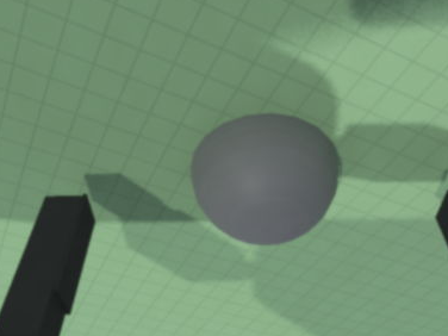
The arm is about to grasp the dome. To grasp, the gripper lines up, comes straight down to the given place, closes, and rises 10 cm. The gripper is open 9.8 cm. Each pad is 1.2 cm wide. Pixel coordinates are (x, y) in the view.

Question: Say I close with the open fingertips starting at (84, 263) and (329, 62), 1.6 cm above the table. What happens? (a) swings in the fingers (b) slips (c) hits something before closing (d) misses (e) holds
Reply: d
